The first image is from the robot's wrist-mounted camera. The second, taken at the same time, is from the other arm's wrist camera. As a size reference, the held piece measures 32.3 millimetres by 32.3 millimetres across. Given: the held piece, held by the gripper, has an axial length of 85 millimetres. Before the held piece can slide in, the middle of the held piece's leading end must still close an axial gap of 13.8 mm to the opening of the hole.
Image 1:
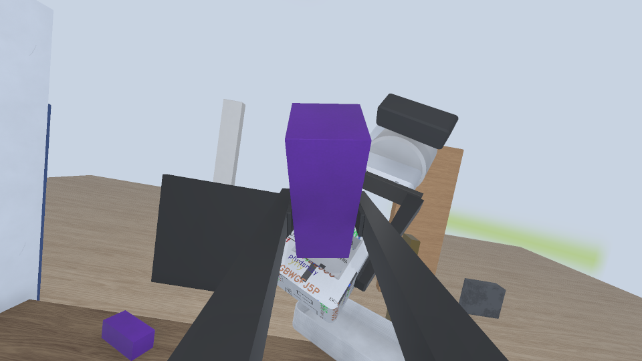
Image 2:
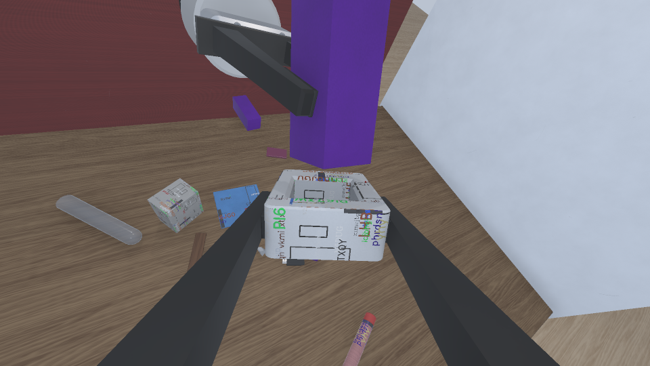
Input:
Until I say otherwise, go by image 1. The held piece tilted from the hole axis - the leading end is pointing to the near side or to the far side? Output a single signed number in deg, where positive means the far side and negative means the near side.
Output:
0
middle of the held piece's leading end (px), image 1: [322, 236]
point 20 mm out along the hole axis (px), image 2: [326, 150]
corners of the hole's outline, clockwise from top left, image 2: [294, 176], [350, 179], [360, 199], [288, 196]
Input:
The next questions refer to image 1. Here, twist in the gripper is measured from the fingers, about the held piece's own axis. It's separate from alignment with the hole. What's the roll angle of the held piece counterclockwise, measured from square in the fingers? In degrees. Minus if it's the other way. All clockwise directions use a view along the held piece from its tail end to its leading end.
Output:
0
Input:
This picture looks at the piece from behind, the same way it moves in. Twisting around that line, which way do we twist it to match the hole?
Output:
Clockwise.
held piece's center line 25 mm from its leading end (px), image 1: [323, 212]
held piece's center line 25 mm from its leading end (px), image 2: [332, 113]
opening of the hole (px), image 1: [329, 243]
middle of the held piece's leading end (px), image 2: [329, 160]
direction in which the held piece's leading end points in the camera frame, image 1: [-0.02, 0.74, 0.68]
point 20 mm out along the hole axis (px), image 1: [330, 226]
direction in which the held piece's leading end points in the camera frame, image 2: [-0.06, 0.95, 0.30]
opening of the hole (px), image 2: [323, 186]
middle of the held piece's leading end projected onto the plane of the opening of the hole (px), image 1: [321, 247]
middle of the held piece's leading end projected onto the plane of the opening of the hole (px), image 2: [327, 184]
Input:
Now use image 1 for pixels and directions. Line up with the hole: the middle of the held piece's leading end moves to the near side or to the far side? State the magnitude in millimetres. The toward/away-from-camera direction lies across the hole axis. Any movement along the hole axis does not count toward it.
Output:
3.7 mm to the far side
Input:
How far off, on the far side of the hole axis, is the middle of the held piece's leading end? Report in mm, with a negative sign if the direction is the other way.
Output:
-3.7
